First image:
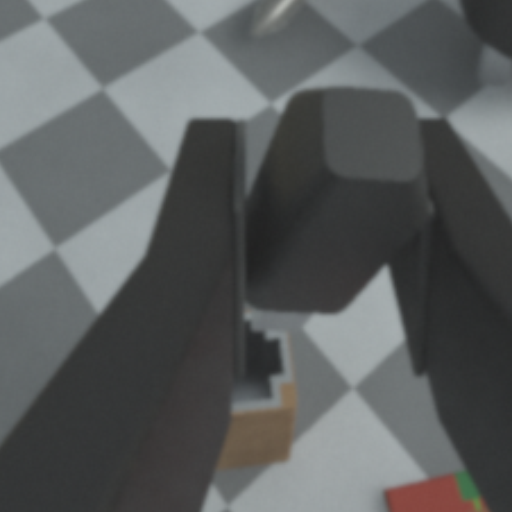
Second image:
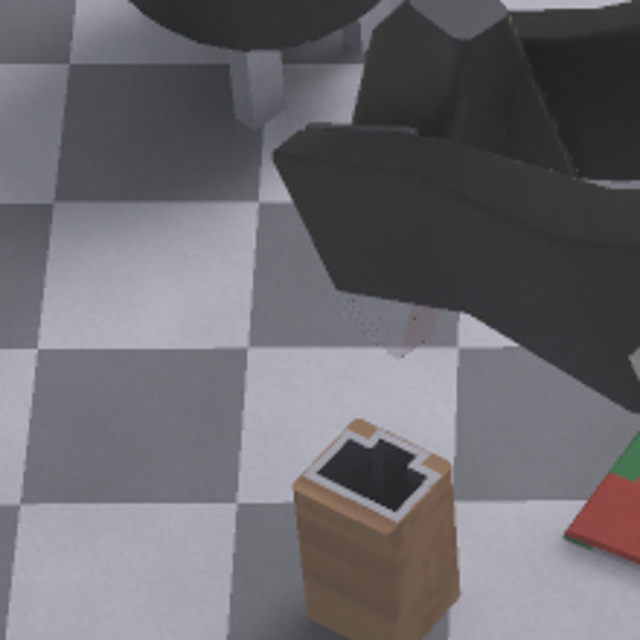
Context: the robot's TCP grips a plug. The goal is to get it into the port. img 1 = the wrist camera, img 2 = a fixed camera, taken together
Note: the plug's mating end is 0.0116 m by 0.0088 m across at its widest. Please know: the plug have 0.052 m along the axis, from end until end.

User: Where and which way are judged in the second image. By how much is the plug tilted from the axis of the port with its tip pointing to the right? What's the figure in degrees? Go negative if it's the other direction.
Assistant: -13.3
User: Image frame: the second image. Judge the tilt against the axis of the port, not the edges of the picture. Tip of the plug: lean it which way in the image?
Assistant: Right
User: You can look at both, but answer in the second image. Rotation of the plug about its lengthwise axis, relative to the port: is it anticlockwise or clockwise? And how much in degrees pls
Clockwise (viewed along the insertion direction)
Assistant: 5.5° clockwise
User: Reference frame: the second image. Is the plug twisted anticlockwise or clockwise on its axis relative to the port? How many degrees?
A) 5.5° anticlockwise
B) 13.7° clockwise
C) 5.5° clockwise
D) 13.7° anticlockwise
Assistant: C
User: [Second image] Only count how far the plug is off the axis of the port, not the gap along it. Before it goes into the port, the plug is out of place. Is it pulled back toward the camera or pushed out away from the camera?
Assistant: Pushed out
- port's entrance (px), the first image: (245, 359)
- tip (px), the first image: (274, 286)
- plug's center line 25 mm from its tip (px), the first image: (312, 226)
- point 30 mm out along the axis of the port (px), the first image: (247, 267)
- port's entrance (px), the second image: (372, 475)
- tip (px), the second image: (379, 322)
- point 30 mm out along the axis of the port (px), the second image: (356, 305)
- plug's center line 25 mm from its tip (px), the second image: (416, 174)
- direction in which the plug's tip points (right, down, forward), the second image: [-0.25, 0.58, 0.78]
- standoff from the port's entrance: 0.0240 m
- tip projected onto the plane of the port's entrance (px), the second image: (391, 457)
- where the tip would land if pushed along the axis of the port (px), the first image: (270, 358)
